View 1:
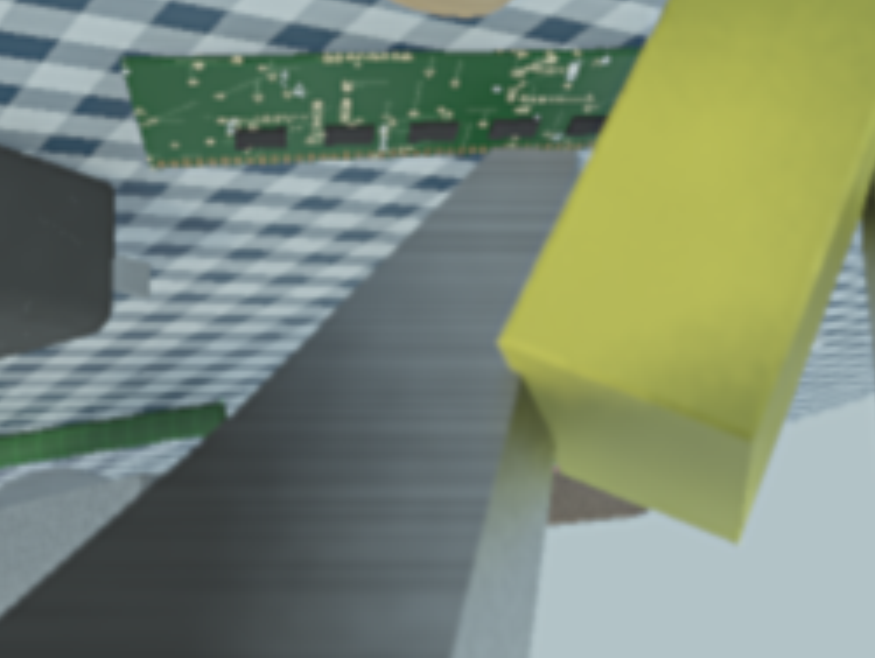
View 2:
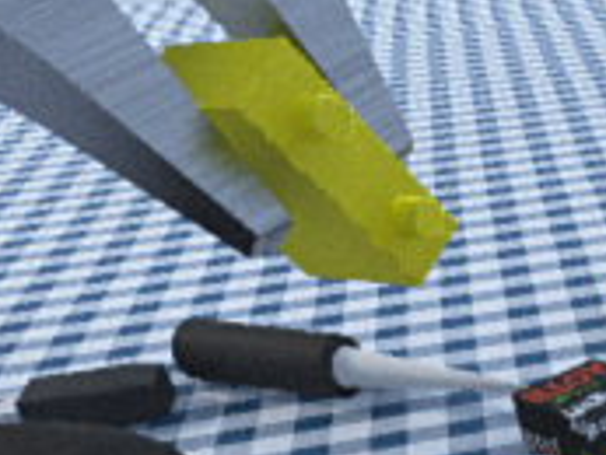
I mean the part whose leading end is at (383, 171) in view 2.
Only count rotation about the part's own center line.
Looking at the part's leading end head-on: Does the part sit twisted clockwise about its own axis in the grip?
No
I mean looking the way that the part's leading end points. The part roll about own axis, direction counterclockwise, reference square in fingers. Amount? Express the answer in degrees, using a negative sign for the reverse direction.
-21
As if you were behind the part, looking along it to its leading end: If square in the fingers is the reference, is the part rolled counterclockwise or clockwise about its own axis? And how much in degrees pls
21° clockwise
